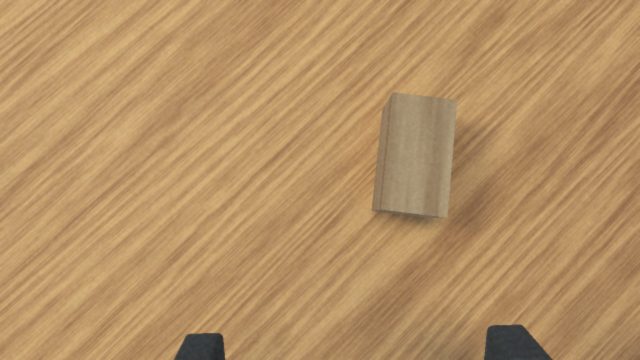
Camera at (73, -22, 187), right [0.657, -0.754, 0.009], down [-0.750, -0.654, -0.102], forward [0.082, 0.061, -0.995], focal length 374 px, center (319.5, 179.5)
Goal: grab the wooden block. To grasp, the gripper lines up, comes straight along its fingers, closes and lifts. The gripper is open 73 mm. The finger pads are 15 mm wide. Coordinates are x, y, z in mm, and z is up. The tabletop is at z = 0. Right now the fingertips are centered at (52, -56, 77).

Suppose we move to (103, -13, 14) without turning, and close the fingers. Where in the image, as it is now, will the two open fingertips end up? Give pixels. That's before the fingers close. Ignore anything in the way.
(265, 160) and (420, 157)

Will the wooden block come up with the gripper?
No

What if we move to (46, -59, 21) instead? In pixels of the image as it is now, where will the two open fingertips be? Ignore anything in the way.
(253, 326) and (423, 321)

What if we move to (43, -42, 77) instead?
(170, 348) and (428, 341)

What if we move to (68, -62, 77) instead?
(280, 330) and (536, 323)
